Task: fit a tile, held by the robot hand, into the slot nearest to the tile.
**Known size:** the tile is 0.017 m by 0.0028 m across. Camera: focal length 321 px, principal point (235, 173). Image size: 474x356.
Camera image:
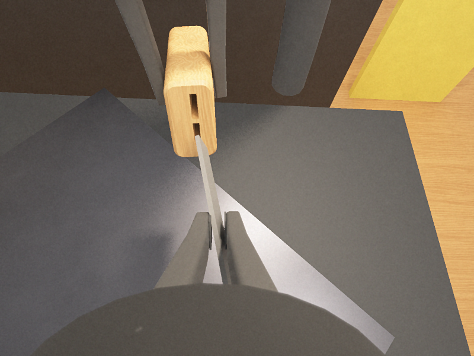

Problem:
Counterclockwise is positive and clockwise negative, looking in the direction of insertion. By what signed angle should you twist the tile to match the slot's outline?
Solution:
-17.1°

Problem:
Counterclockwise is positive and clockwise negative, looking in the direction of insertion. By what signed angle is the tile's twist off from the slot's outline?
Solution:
+17.1°

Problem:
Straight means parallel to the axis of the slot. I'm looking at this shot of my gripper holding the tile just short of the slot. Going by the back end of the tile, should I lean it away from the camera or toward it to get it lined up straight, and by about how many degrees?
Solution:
Toward the camera, 14.3°

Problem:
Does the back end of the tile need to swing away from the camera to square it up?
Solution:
No

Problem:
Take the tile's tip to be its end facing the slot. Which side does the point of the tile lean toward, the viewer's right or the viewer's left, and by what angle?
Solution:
The viewer's left, 6.9°

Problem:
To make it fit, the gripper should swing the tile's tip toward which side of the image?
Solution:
Right

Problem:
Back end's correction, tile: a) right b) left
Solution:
b

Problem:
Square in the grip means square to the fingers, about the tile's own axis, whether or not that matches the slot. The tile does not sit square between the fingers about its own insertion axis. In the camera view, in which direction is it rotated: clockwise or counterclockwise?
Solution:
Counterclockwise

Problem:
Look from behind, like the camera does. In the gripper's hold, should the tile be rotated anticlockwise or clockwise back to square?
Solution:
It should be rotated clockwise by 16.2 degrees.

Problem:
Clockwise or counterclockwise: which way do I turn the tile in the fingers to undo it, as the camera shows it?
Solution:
clockwise

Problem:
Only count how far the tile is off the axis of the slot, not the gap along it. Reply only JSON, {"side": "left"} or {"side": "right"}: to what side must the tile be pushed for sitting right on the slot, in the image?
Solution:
{"side": "left"}

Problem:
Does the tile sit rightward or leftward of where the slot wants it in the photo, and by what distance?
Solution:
Rightward, 2 mm
